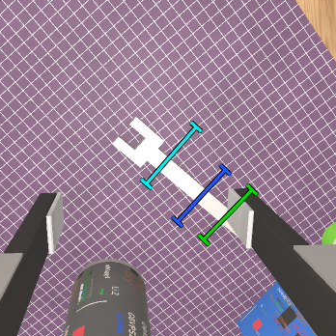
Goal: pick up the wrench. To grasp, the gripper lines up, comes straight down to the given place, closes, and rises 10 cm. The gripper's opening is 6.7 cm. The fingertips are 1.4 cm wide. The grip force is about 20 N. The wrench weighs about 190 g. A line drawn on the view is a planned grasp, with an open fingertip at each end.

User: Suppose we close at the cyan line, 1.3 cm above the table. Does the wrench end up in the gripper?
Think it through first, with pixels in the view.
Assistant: Open fingertips: (146, 183) and (196, 127)
Way in: clear.
Between the pads: nothing. They close 0.4 cm short of it.
Answer: No
